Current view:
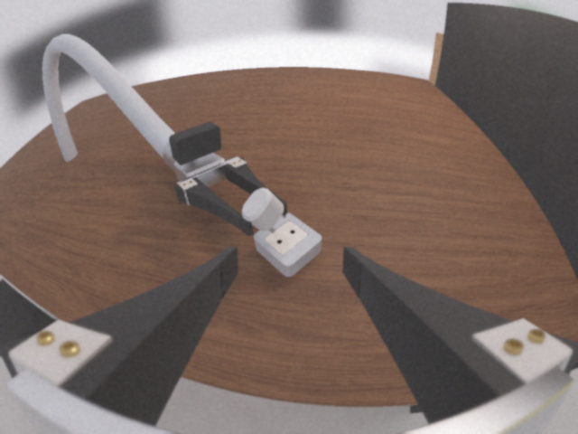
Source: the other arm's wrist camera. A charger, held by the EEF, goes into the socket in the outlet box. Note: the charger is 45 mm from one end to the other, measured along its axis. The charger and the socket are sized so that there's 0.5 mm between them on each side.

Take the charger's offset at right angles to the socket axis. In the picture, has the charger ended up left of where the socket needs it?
Yes
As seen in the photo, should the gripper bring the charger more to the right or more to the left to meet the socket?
It should bring it more to the right.
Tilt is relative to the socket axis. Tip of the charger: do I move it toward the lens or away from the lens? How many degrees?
Toward the lens, 12°
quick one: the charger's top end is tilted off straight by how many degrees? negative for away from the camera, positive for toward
+12°
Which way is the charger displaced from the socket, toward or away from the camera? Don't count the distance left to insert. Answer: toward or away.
away
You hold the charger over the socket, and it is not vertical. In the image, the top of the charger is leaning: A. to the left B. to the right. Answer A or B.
A
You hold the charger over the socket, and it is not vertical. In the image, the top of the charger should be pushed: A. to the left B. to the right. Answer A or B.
B
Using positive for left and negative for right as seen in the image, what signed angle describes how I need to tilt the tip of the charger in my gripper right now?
26°
